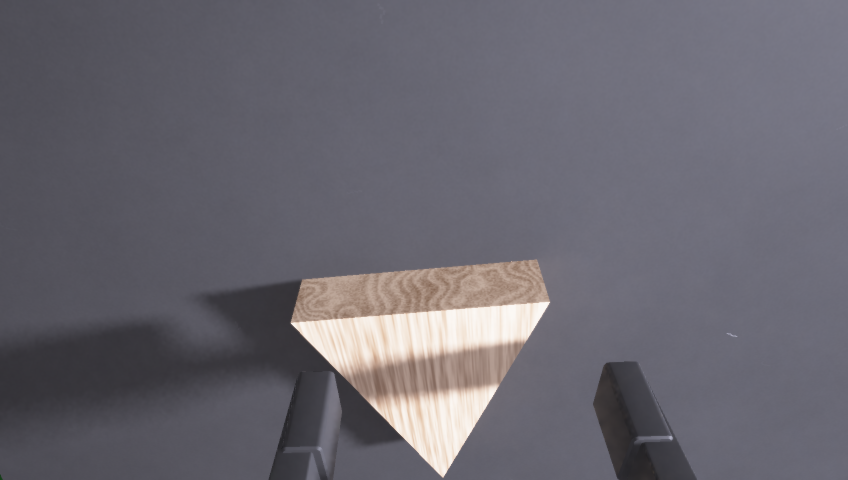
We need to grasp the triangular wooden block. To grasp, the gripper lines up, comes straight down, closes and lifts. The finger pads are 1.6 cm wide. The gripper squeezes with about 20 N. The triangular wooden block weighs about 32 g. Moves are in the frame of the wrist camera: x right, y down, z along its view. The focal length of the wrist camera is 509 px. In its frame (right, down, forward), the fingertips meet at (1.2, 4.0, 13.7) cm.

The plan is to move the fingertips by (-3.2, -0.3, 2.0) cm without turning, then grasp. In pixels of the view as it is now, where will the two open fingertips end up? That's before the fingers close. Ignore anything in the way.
(247, 364) and (473, 357)

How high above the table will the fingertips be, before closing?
1.1 cm

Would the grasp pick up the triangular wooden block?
No
